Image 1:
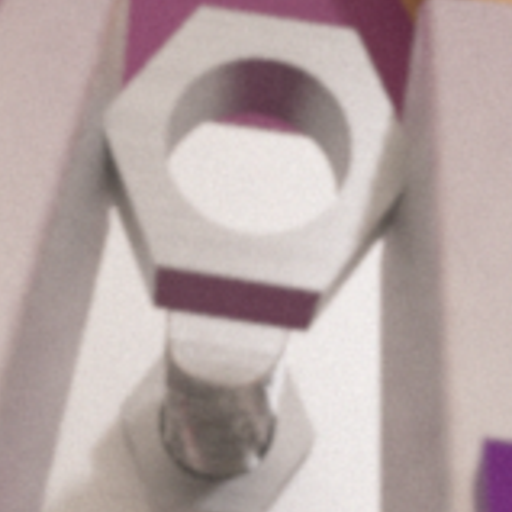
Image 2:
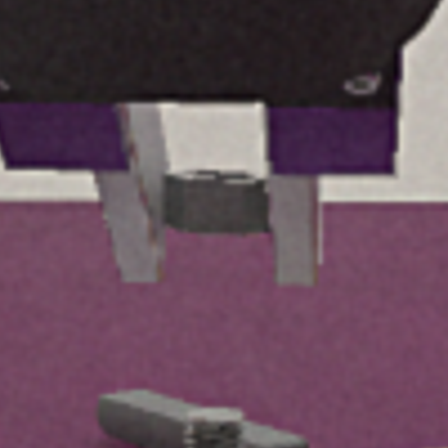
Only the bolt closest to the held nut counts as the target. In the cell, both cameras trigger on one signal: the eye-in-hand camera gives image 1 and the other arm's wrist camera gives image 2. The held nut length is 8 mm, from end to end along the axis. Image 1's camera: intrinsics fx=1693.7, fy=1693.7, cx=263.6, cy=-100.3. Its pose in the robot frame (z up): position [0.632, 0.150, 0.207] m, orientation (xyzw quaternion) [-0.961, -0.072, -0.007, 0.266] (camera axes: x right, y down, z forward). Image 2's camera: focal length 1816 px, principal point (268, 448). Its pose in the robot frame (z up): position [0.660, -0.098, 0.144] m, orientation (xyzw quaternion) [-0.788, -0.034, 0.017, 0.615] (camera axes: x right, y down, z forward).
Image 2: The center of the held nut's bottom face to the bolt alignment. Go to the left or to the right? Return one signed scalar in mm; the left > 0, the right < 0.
0.3
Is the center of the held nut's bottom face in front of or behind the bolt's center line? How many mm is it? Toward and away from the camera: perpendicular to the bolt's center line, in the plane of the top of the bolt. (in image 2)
1.0 mm in front
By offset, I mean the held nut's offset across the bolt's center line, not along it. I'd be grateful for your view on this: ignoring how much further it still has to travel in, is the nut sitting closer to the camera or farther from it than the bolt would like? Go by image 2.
closer
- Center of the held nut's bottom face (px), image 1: (248, 195)
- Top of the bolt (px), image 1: (228, 325)
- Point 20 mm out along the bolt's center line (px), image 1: (238, 237)
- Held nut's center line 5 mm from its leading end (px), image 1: (254, 165)
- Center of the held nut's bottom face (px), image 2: (218, 228)
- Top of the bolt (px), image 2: (215, 414)
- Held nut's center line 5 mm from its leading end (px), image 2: (219, 197)
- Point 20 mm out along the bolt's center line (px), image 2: (216, 292)
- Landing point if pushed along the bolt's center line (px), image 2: (217, 415)
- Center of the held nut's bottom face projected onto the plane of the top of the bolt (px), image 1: (231, 337)
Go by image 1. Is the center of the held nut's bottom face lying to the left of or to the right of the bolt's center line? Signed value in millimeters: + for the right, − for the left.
0.4
